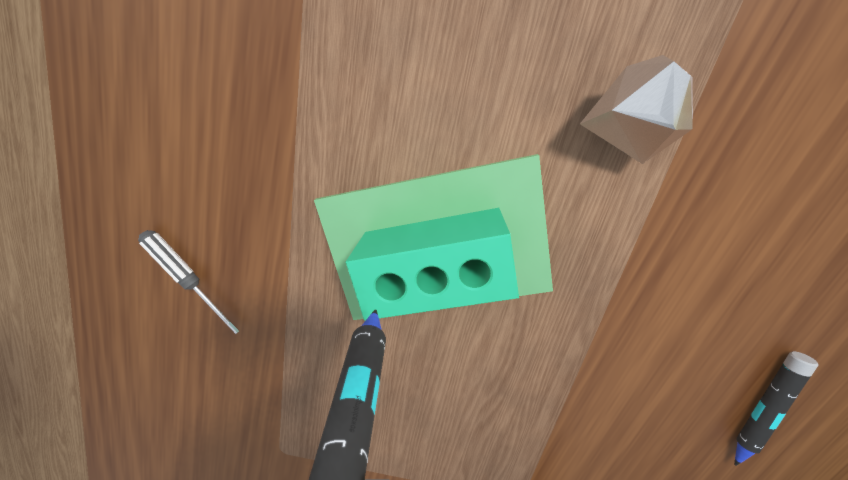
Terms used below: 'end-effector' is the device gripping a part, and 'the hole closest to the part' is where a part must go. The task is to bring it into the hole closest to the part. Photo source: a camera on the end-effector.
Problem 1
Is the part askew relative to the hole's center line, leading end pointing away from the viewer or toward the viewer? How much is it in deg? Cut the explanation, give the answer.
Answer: Away, 2 degrees
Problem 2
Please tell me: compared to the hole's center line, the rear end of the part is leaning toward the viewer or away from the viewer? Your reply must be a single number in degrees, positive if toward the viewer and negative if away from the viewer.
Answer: +2
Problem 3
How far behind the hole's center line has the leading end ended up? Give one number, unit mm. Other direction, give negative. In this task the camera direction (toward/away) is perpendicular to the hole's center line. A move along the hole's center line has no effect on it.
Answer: -0.5
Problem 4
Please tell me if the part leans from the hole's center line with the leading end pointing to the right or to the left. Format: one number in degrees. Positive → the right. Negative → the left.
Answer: -4
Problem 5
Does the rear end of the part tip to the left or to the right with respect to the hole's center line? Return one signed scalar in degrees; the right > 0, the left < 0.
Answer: +4
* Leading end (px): [375, 310]
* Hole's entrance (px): [390, 288]
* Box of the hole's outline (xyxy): [375, 274, 405, 301]
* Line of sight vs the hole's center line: 30 degrees
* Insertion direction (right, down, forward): [0.07, -0.36, 0.93]
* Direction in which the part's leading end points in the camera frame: [0.00, -0.36, 0.93]
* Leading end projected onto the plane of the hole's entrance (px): [384, 285]
